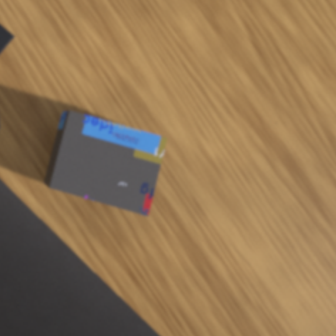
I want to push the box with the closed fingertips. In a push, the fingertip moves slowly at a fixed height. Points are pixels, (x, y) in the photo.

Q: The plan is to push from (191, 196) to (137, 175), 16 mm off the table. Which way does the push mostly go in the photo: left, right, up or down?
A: left

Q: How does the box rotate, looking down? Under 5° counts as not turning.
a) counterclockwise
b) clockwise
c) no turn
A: c
